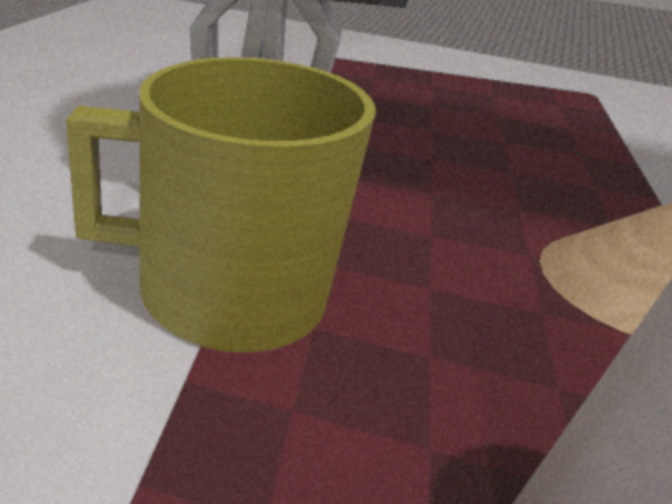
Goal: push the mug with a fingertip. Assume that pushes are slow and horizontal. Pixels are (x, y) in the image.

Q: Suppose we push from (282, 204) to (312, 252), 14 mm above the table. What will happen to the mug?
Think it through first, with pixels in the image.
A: In the image, it goes mostly down.
The center of mass is at (226, 214). Projected to the push's height, it's at (221, 259).
The push's line passes right of the center of mass.
Pushing down, right of the center of mass, turns it clockwise.
Answer: It slides, and turns clockwise by about 25° (seen from above).
